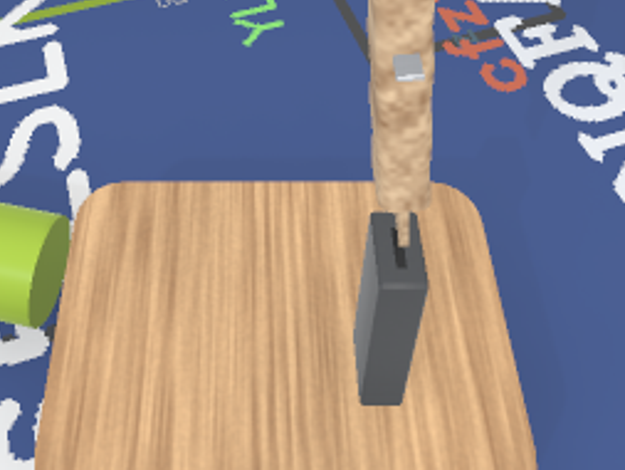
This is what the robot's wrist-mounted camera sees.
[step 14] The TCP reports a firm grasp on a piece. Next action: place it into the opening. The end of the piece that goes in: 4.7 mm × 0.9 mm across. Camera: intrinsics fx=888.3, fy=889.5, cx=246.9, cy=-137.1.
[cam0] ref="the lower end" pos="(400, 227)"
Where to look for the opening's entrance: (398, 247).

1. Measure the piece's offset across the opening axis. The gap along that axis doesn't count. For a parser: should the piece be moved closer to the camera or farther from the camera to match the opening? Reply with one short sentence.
It should be moved farther from the camera.

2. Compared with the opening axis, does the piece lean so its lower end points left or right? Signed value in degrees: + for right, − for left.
6

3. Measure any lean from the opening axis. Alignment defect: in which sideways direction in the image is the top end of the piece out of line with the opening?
Left

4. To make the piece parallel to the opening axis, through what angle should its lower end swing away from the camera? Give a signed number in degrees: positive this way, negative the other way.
2

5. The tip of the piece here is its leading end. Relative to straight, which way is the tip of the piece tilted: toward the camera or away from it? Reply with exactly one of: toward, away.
toward

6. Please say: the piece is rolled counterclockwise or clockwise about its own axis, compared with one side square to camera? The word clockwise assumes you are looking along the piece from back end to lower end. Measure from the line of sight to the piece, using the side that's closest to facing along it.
Counterclockwise

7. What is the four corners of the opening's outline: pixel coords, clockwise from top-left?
(390, 227), (401, 227), (407, 268), (396, 268)

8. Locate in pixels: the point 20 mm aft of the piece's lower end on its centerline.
(400, 96)

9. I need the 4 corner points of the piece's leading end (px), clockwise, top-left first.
(393, 208), (401, 207), (408, 246), (399, 247)

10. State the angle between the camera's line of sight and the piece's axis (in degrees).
35

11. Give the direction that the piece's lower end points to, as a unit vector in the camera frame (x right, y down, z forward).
[0.10, 0.84, 0.54]

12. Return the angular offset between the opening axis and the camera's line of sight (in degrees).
32

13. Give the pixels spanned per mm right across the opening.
9.0

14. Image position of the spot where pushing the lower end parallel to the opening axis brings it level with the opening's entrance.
(392, 271)

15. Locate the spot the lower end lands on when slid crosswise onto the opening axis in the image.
(407, 202)
